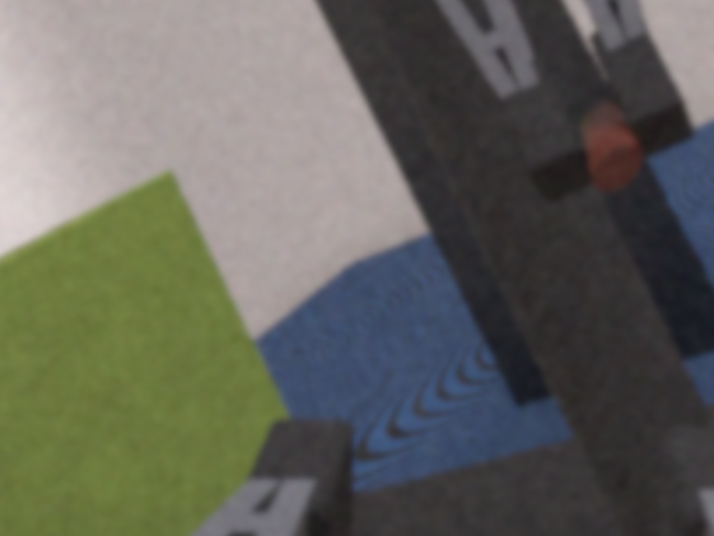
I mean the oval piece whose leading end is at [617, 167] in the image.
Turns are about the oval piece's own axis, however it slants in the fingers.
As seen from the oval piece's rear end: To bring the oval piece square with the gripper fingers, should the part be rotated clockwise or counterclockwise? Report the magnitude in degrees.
17° counterclockwise
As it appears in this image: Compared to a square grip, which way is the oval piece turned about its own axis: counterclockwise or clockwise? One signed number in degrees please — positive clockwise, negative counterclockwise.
-17
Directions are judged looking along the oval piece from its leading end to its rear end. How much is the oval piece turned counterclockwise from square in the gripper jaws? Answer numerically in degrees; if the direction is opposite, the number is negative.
17
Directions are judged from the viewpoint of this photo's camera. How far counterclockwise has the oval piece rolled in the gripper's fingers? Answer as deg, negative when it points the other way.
17
